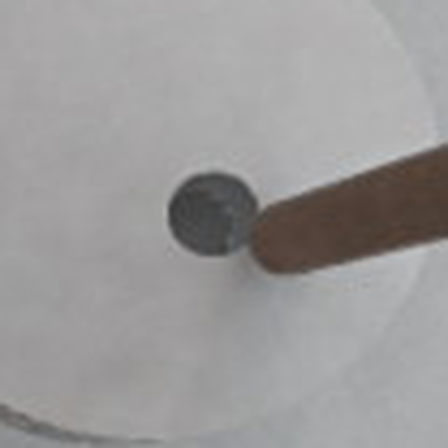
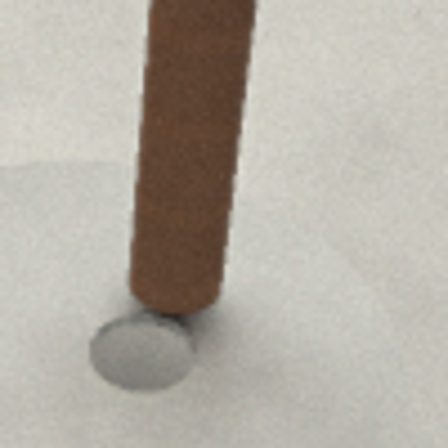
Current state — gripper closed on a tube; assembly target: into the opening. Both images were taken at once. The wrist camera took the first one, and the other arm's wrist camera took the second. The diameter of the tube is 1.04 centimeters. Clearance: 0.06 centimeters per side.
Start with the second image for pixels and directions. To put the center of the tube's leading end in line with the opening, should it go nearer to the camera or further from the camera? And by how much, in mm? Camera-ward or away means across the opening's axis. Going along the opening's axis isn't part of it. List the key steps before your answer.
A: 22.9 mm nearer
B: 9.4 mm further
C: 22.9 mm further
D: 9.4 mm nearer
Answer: The second image: tip at (175, 284), opening at (141, 352)
The first image: tip at (287, 238), opening at (214, 213)
Let g be the gap along the axis, d the offset away from the second image's camera, and s the offset to the right in the second image
s ≈ 3.1 mm
In the second image it looks 7.6 mm out along the axis: 0.68 g + 0.73 d - 0.01 s = 7.6
In the first image it looks 8.5 mm across the axis (down is positive): 0.66 d + 0.75 s = 8.5
Solving: g = 1.2 mm, d = 9.4 mm
Answer: D

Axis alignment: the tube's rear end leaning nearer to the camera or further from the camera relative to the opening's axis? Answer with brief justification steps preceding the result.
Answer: If it were straight, the tube would be seen about 45° from end-on
It's seen about 52° from end-on
Its rear end leans 52 - 45 = 7° further from the camera, so its tip points nearer to the camera
Answer: Further

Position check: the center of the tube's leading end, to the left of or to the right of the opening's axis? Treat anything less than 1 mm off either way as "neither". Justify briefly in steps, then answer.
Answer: Tip at (175, 284), opening at (141, 352)
Gap along the axis ≈ 1.3 mm
Pushed straight in, it lands at (174, 292)
Its miss has a component of 28.5 px to the right
Scale that way ≈ 9.15 px/mm
Offset = 28.5 / 9.15 = 3.1 mm
Answer: Right
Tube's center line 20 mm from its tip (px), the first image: (345, 221)
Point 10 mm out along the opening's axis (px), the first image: (230, 202)
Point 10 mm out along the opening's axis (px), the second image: (145, 286)
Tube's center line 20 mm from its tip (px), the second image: (190, 129)
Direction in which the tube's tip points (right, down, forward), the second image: [-0.04, 0.70, 0.72]
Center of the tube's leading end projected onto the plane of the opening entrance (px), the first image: (285, 239)
